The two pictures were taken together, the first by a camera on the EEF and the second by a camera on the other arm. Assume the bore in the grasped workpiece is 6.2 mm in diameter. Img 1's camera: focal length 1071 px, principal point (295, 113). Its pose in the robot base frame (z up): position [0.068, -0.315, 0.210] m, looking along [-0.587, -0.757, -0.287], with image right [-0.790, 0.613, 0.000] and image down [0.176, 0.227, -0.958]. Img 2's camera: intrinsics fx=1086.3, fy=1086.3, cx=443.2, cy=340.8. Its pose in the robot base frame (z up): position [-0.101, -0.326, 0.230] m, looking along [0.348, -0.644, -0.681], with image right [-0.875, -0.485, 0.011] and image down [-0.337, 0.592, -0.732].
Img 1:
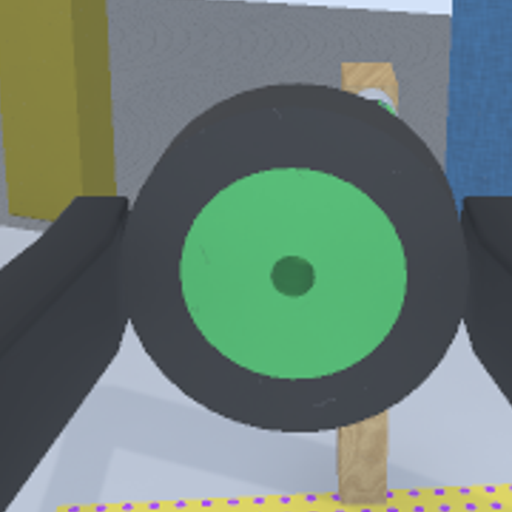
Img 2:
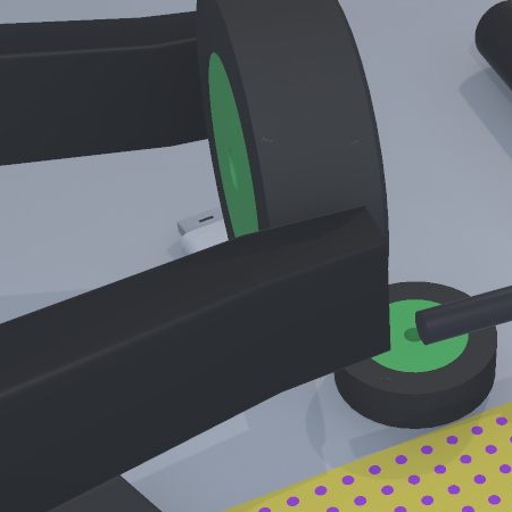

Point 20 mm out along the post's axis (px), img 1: (439, 397)
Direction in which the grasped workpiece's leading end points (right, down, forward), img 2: [0.94, -0.20, 0.28]
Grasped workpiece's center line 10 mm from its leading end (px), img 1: (294, 262)
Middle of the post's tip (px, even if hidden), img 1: (423, 330)
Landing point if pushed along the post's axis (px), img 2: (367, 146)
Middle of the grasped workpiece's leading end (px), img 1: (298, 237)

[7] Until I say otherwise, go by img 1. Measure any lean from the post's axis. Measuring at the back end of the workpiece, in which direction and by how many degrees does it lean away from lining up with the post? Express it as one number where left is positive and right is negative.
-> +3°

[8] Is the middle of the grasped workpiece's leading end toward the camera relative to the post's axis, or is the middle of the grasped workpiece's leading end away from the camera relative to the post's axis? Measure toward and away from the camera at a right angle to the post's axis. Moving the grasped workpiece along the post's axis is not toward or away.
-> Toward

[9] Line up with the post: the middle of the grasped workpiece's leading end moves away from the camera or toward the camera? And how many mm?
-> Away, 20.8 mm
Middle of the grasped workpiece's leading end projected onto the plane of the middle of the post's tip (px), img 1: (298, 226)
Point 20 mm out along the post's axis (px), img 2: (286, 365)
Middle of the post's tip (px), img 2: (421, 328)

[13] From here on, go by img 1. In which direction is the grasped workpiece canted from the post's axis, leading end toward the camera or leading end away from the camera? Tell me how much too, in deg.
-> Away, 3°
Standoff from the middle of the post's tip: 4.4 mm
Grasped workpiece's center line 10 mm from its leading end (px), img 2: (268, 163)
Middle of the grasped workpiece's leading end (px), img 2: (338, 153)
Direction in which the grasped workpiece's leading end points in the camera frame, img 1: [0.06, -0.25, 0.97]
